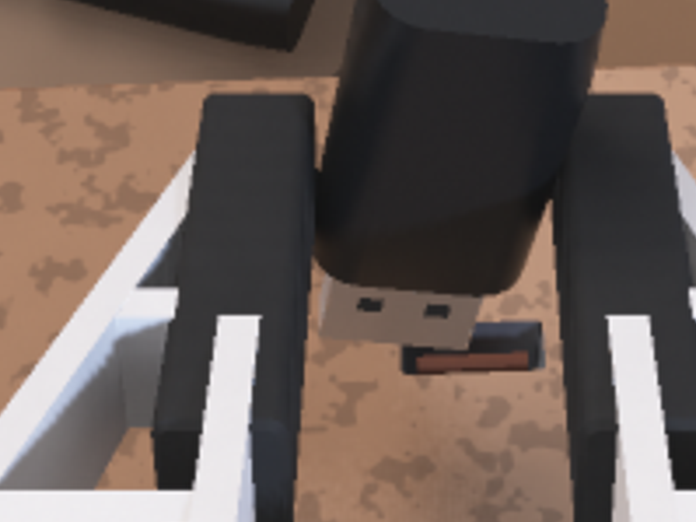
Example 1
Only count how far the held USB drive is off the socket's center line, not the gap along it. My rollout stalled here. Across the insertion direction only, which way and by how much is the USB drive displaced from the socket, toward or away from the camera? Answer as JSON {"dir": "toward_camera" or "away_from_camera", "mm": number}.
{"dir": "toward_camera", "mm": 5}
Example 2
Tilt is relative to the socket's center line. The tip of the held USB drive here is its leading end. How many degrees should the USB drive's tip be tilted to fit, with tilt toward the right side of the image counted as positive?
9°
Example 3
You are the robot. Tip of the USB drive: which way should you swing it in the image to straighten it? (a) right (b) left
a
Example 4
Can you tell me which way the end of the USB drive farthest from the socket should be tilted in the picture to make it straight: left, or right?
Left
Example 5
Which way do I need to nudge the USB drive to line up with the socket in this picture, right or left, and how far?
Right, 7 mm
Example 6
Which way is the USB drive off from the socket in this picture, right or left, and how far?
Left, 7 mm
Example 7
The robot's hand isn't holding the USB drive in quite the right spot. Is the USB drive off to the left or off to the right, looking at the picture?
It's off to the left.
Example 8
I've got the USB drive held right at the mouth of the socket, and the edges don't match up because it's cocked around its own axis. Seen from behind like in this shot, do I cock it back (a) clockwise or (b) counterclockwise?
b
